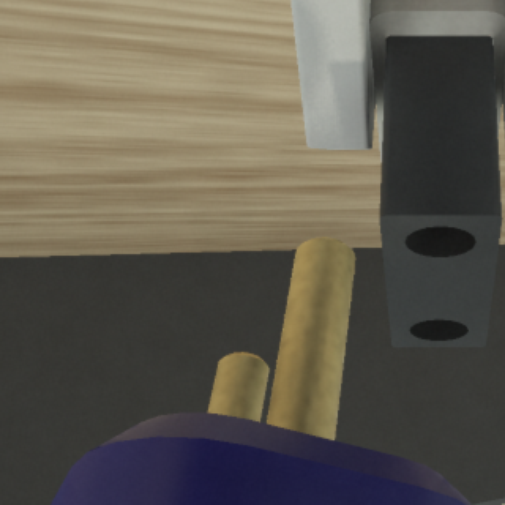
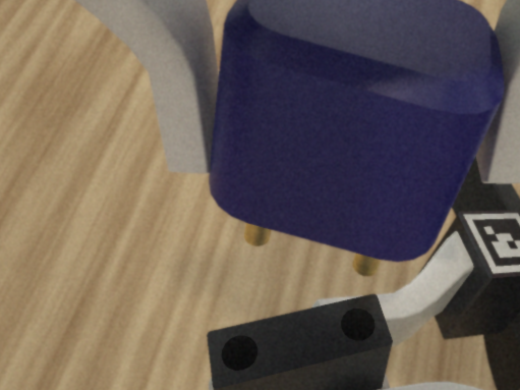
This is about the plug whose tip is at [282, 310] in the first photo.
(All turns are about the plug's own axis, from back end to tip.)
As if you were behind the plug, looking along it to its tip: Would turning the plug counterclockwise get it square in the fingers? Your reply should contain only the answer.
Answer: Yes

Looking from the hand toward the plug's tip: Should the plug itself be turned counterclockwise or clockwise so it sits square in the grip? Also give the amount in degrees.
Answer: Counterclockwise, 9°

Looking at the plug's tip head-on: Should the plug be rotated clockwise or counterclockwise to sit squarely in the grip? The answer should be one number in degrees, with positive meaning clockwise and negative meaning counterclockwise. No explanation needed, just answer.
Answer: 9

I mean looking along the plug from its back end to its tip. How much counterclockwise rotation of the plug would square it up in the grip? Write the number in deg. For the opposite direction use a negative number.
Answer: 9
